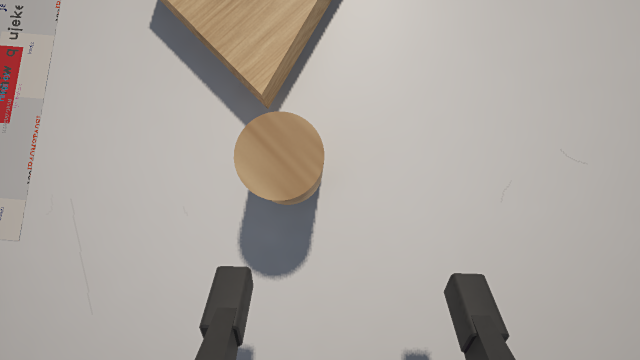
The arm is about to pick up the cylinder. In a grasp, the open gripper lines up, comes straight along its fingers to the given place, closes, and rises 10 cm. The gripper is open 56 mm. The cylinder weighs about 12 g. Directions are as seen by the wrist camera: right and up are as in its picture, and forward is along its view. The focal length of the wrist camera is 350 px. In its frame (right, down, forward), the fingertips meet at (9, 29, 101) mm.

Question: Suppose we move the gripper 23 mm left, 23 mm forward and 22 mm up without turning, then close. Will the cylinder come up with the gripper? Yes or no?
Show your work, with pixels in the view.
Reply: Open fingertips: (199, 195) and (358, 200)
Their height above the table: 17 mm
Way in: clear.
The fingers overlap it by 6 mm from their tips.
They meet a corner or a slope.
That's too steep for friction to hold.
Answer: No
